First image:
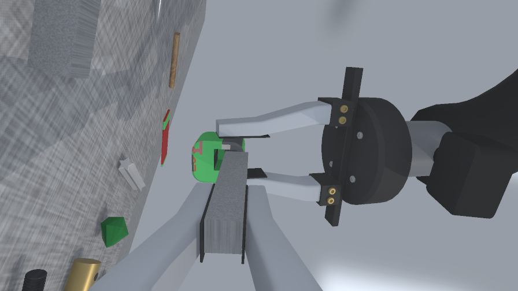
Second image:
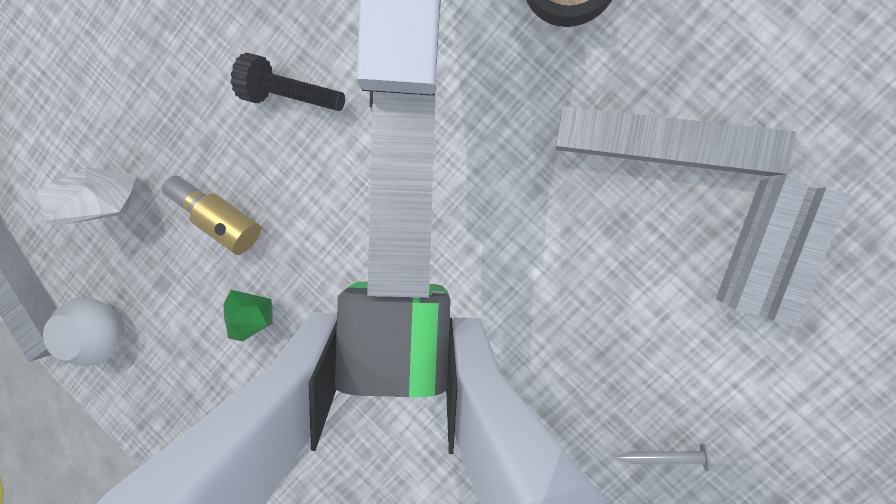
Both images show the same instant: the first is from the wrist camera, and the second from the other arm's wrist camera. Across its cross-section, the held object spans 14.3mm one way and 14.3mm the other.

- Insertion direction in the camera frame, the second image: [-0.04, 1.00, 0.04]
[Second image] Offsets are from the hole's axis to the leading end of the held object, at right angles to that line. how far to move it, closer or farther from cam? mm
farther, 7.1 mm
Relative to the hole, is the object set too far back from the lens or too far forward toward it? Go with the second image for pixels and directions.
Too far forward toward the lens, 7.1 mm.
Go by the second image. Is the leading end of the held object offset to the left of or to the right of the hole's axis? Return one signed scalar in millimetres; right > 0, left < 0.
-1.2
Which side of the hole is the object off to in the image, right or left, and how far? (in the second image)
Left, 1.2 mm
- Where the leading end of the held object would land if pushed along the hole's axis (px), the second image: [400, 294]
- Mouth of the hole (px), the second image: [404, 290]
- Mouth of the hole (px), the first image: [225, 160]
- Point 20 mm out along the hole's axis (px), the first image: [222, 172]
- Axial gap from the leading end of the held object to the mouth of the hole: 0.2 mm
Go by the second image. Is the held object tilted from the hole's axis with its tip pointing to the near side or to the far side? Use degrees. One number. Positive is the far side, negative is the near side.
-0.2
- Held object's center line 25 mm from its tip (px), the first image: [233, 178]
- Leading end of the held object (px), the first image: [236, 162]
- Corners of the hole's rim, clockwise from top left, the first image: [214, 148], [237, 150], [236, 171], [213, 170]
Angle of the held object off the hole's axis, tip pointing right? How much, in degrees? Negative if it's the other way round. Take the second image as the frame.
0.4
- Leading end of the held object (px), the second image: [400, 293]
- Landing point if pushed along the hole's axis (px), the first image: [236, 162]
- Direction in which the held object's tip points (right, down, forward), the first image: [-0.01, -0.30, 0.95]
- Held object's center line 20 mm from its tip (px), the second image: [402, 212]
